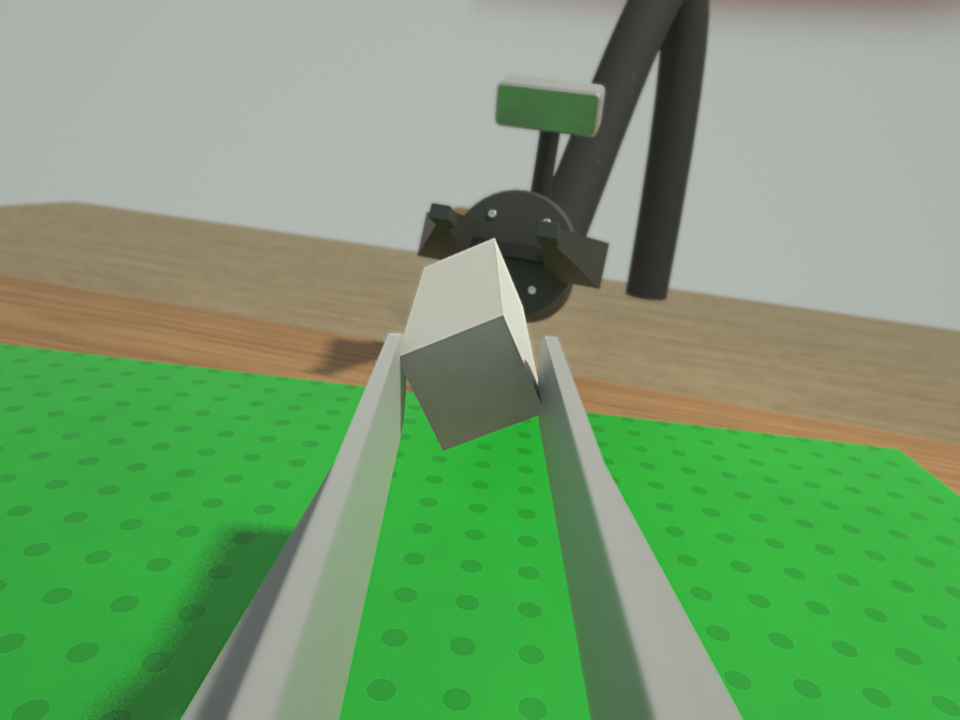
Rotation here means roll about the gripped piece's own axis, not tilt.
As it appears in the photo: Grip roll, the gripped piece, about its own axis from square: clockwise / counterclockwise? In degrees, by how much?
counterclockwise, 24°

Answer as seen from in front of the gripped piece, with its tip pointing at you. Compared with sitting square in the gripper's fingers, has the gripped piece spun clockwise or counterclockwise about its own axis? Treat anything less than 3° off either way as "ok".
clockwise
